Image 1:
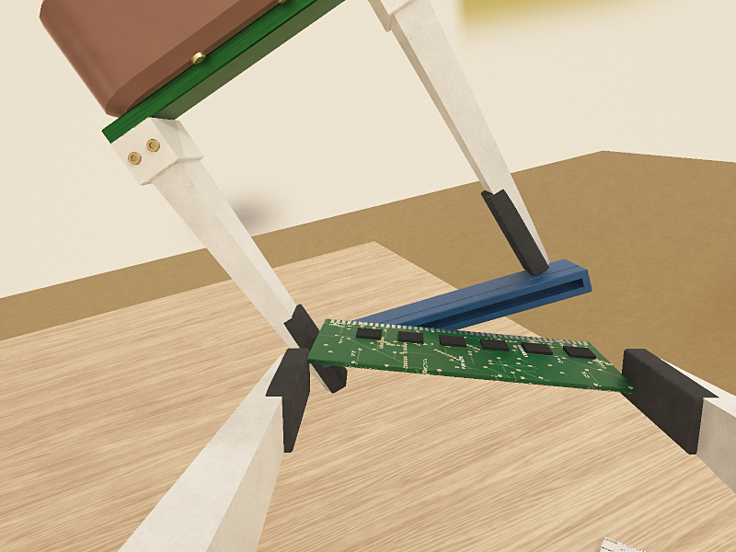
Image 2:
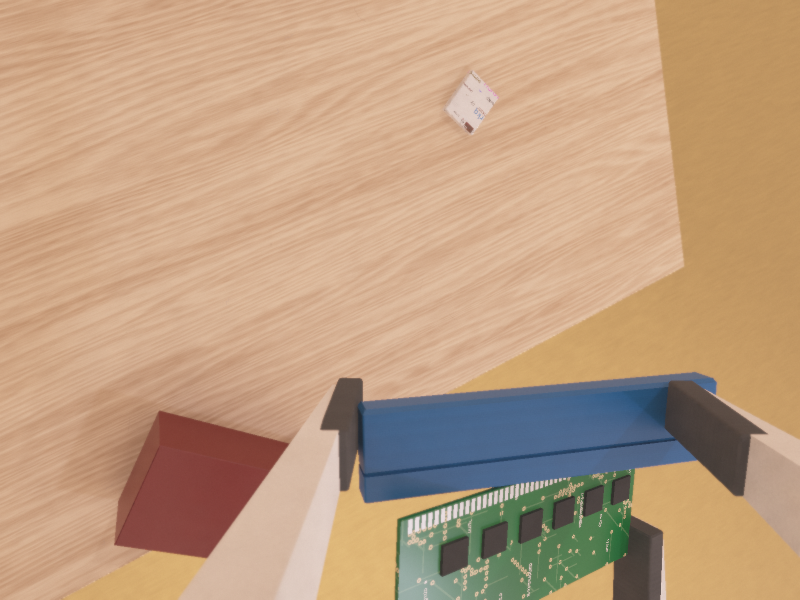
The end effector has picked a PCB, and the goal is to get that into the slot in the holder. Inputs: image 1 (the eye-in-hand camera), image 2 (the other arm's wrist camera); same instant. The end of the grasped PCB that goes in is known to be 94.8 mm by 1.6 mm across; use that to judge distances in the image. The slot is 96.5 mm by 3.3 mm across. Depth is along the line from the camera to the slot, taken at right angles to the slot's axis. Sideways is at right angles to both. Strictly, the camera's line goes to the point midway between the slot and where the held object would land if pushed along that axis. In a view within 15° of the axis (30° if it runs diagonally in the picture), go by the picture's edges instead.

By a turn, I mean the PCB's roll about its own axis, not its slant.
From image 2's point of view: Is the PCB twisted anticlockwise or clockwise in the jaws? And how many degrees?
anticlockwise, 4.2°
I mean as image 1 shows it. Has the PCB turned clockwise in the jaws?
yes
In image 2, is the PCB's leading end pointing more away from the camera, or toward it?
toward
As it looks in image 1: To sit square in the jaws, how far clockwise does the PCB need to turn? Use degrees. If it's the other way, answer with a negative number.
-4.2
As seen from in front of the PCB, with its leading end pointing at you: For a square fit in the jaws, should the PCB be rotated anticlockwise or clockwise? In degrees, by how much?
clockwise, 4.2°
